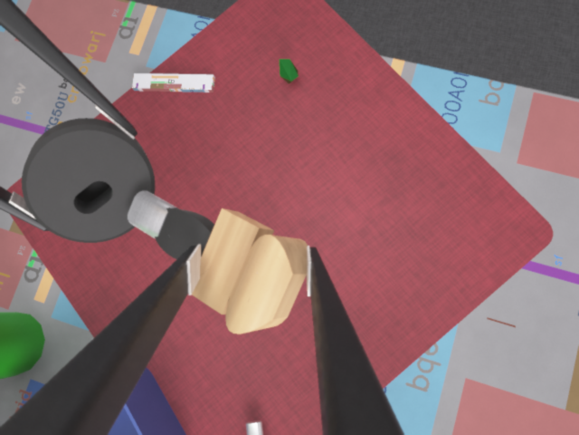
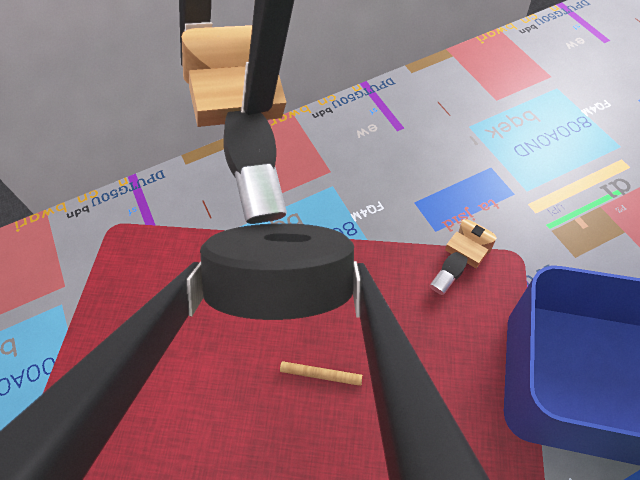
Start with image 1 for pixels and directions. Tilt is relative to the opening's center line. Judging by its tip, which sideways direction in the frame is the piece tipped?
Left
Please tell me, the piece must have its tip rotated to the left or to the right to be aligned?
To the right.
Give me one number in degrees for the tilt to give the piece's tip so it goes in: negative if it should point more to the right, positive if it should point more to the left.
-31°
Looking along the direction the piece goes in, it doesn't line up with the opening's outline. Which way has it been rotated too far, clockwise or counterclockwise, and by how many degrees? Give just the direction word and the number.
counterclockwise 27
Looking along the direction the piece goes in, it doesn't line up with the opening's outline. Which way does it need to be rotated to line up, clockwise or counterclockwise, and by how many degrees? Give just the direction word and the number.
clockwise 27
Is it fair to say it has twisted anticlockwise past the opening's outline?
Yes
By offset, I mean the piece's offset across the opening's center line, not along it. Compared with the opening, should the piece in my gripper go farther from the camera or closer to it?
It should go closer to the camera.
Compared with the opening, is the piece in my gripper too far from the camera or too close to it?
It's too far from the camera.
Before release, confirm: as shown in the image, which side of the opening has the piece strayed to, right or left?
Right
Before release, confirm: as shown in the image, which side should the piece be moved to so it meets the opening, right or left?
Left
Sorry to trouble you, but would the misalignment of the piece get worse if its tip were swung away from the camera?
No
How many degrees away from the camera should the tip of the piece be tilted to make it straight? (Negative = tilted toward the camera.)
15°
